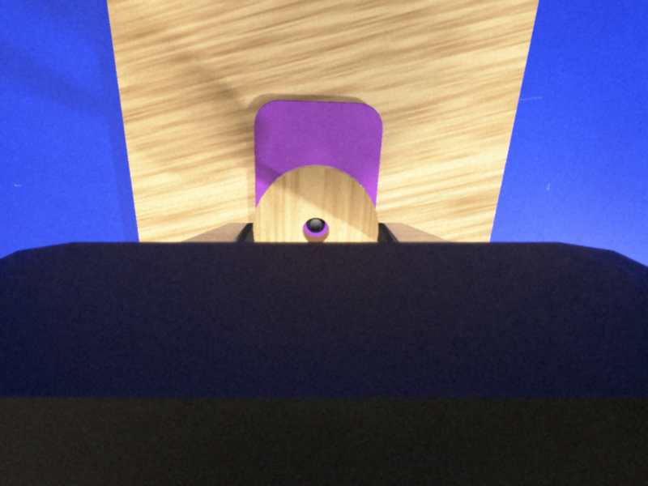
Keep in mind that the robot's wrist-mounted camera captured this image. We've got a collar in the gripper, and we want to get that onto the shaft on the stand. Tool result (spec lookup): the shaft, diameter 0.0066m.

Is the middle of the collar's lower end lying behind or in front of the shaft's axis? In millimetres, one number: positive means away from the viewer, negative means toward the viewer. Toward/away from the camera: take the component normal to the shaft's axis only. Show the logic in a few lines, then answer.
Leading end at [315, 224], shaft at [315, 224]
Gap along the axis ≈ 3.1 mm
Pushed straight on, it lands at [315, 222]
Its miss has a component of 2.8 px toward the viewer
Scale that way ≈ 2.8 px/mm
Offset = 2.8 / 2.8 = 1.0 mm
Final answer: -1.0

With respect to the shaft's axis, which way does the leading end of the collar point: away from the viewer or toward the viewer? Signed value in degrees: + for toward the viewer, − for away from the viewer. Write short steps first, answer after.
If it were straight, the collar would be seen about 17° from end-on
It's seen about 17° from end-on
Its rear end leans 17 - 17 = 0°
Final answer: 0
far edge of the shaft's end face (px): [315, 230]
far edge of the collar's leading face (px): [315, 278]
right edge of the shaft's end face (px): [322, 224]
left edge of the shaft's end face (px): [309, 224]
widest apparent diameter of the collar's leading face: 119 px
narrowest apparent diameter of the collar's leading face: 113 px
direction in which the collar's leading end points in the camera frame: [0.00, -0.33, 0.94]
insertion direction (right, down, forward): [0.00, -0.33, 0.94]
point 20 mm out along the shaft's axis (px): [315, 245]
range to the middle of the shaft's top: 12.5 cm
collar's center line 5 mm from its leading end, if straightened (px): [315, 229]
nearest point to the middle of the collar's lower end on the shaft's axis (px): [315, 227]
